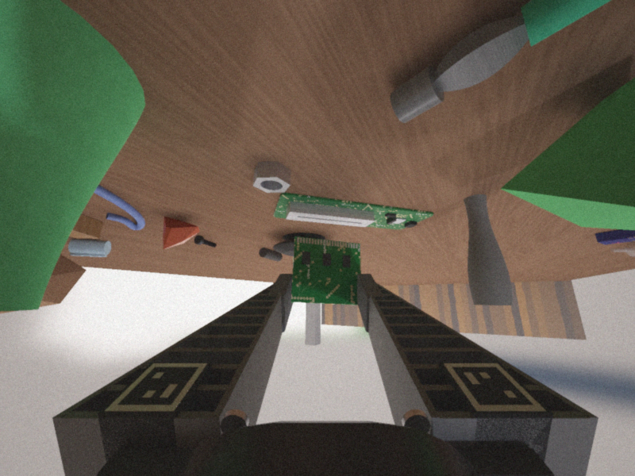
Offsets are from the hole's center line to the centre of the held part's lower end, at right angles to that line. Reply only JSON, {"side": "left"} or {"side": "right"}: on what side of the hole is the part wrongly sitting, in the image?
{"side": "left"}
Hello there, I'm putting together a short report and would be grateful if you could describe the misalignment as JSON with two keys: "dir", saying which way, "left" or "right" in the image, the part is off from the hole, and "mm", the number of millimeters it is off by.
{"dir": "left", "mm": 2}
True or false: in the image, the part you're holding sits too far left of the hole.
True
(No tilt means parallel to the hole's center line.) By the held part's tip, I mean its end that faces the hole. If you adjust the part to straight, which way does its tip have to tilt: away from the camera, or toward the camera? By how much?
Toward the camera, 5 degrees
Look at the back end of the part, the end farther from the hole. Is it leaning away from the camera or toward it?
Toward it
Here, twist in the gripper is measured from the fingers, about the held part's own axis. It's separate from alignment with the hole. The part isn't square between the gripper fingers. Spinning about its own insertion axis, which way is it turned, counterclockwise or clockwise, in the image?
clockwise
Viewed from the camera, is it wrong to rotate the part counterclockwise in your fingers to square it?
No
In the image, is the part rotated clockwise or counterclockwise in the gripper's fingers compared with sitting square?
clockwise
